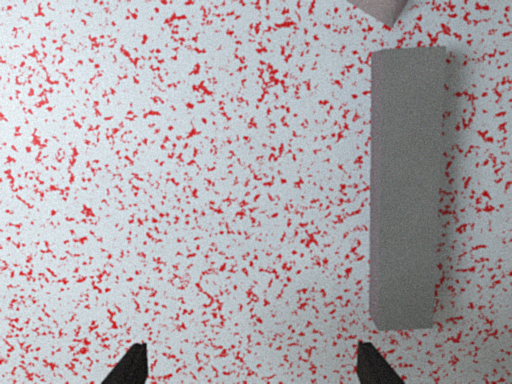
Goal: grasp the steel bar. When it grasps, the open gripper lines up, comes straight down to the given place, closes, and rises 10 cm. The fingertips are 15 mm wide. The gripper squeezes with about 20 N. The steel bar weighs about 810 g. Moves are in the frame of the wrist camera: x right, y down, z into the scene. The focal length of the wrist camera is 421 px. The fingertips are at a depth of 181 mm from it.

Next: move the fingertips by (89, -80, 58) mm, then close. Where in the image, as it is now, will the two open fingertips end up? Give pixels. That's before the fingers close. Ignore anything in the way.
(330, 177) and (488, 177)

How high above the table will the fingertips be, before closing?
9 mm

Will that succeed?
Yes
